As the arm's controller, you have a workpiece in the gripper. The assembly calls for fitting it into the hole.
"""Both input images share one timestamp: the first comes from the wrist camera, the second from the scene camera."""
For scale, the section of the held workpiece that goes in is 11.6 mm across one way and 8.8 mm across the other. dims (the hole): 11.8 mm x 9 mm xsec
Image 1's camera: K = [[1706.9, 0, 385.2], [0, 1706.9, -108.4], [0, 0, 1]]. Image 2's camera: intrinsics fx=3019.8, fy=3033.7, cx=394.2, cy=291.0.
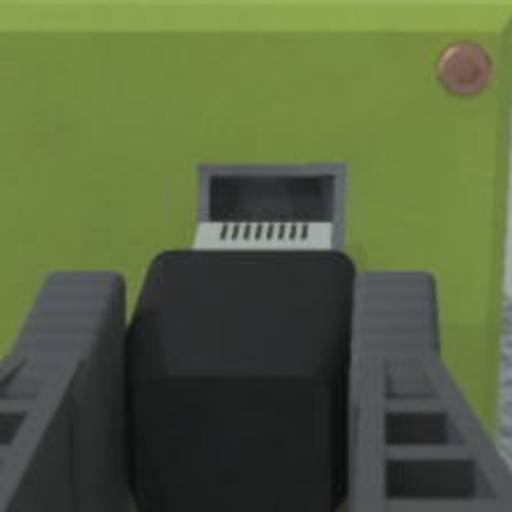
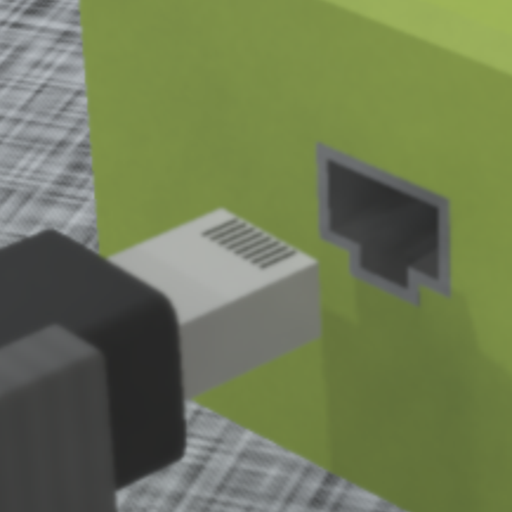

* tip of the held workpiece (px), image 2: (273, 270)
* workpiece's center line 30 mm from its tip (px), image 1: (237, 425)
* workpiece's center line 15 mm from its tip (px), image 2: (119, 341)
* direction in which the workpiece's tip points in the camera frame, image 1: [0.00, -0.19, 0.98]
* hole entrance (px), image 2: (383, 219)
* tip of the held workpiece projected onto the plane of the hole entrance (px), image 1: (260, 205)
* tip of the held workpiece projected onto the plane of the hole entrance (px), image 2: (373, 210)

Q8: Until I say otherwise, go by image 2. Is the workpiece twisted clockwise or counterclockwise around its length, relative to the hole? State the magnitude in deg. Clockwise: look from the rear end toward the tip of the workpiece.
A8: counterclockwise, 2°
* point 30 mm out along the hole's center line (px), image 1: (291, 360)
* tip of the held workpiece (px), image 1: (266, 257)

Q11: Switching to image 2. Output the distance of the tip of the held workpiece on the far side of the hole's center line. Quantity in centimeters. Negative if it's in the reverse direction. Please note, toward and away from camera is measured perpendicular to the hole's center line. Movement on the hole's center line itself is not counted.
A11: +0.1

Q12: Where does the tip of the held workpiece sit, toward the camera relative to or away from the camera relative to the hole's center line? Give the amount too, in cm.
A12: away, 0.1 cm
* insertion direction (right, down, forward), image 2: [0.66, -0.42, 0.63]
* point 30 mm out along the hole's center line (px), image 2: (113, 382)
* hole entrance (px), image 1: (271, 209)

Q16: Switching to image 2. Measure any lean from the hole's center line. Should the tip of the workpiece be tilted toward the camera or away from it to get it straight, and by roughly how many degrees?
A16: Away from the camera, 4°

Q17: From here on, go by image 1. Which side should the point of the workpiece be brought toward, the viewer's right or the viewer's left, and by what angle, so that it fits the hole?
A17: The viewer's left, 7°

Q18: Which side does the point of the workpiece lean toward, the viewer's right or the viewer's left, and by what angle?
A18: The viewer's right, 7°
